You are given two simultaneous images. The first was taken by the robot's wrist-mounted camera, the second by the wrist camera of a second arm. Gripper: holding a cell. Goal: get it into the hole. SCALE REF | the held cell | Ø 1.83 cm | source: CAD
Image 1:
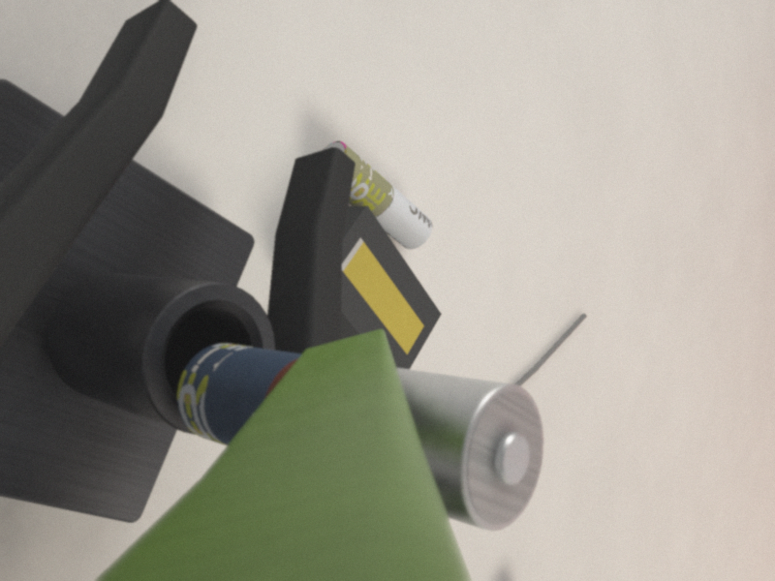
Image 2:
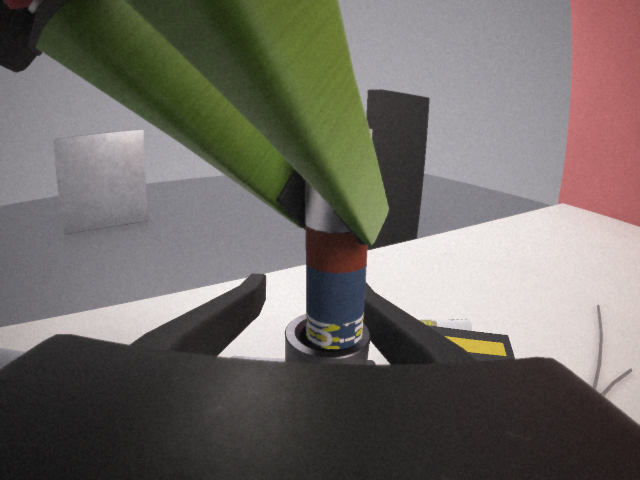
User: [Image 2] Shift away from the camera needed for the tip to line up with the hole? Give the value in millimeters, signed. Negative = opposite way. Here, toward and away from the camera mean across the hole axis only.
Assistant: 5.4
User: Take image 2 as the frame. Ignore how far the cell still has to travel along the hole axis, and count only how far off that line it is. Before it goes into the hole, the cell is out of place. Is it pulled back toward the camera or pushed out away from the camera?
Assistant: Pulled back
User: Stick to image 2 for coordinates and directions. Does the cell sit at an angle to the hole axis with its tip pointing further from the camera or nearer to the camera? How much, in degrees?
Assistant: Nearer, 1 degree
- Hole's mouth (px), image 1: (215,358)
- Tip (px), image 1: (219,391)
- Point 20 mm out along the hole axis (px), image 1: (279,373)
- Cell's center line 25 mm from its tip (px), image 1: (303,410)
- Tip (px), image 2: (334,334)
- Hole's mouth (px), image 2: (327,332)
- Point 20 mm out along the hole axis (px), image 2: (330,280)
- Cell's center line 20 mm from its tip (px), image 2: (335,279)
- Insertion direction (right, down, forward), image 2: [-0.04, 0.94, 0.33]
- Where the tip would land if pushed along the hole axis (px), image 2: (333,341)
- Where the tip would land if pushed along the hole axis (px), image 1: (211,388)
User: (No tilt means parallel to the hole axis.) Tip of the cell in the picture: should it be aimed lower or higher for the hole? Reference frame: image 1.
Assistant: higher
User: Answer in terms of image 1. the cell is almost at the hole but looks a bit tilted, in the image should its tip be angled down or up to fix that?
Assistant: its tip should be angled up.
